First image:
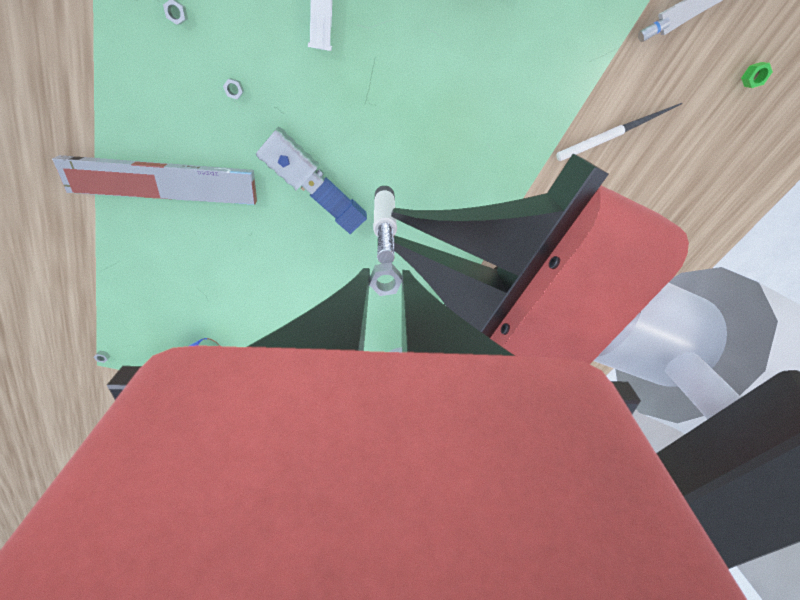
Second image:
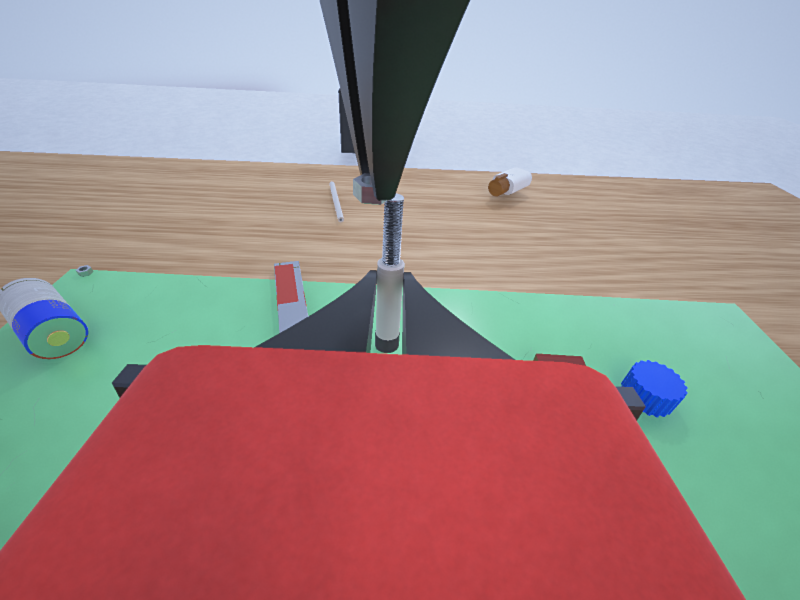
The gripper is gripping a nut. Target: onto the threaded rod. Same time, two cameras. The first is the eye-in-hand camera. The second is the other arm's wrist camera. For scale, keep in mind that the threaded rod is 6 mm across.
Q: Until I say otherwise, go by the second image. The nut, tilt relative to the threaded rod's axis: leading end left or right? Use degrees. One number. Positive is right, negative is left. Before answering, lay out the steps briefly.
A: Leading end at (372, 197)
10 mm back along its center line: (373, 162)
If it were straight, that would be at (372, 162)
The difference has a component of 0.5 px right
At about 3.67 px/mm, that's 0.5 / 3.67 = 0.1 mm
Its rear end leans asin(0.1 / 10) = 1° that way, so its leading end points left
=> -1

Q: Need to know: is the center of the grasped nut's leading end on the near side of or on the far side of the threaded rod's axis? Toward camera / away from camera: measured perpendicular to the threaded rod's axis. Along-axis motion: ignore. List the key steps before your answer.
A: The second image: leading end at (372, 197), threaded rod at (394, 196)
The first image: leading end at (385, 275), threaded rod at (385, 257)
Let g be the gap along the axis, d the offset away from the second image's camera, and s the offset to the right in the second image
s ≈ -6.3 mm
In the second image it looks -0.5 mm out along the axis: 0.93 g + 0.37 d + 0.01 s = -0.5
In the first image it looks -0.4 mm across the axis (right is positive): -0.93 d + 0.36 s = -0.4
Solving: g = 0.3 mm, d = -2.0 mm
=> near side
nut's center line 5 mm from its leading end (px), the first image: (385, 283)
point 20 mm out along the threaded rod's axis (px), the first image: (386, 290)
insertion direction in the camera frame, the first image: [-0.04, -0.57, 0.82]
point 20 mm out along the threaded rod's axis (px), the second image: (397, 124)
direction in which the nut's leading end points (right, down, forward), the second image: [-0.07, 0.77, 0.63]
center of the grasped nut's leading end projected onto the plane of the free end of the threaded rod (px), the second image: (372, 198)
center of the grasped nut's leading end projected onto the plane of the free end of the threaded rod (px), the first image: (385, 274)
